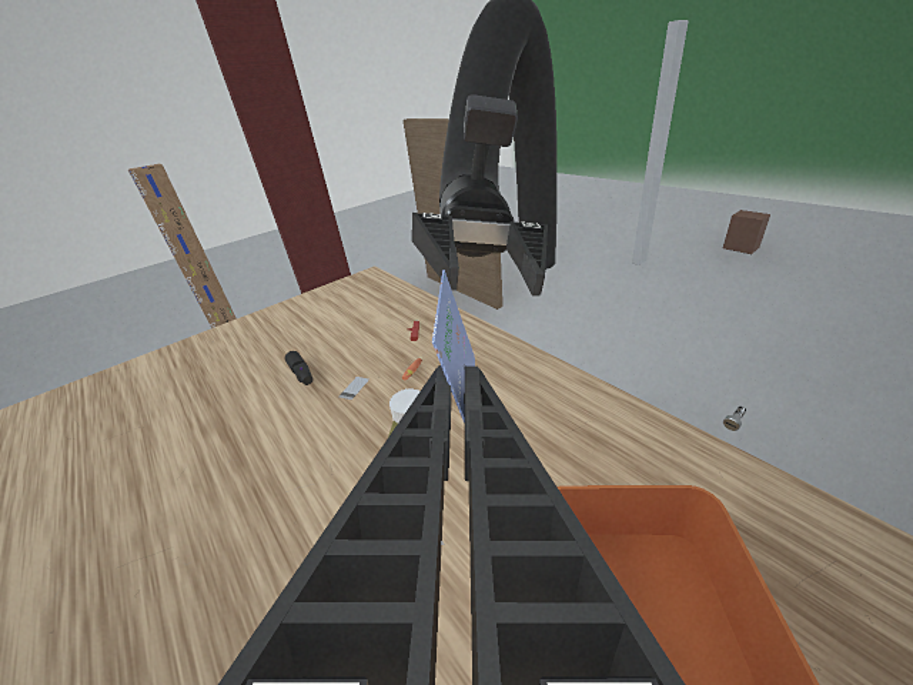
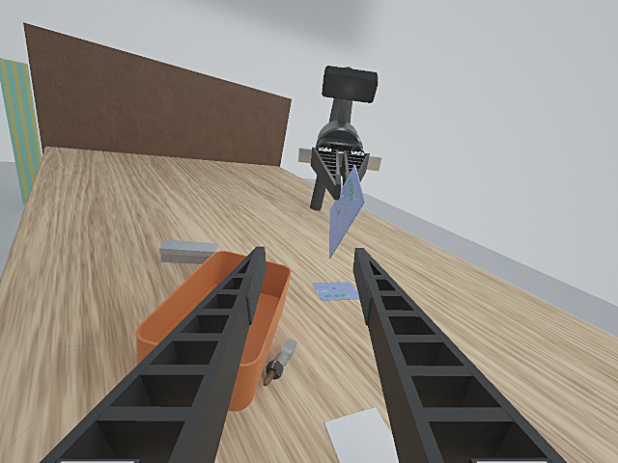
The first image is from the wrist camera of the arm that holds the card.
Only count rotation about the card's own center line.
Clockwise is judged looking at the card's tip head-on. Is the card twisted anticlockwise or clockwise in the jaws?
clockwise
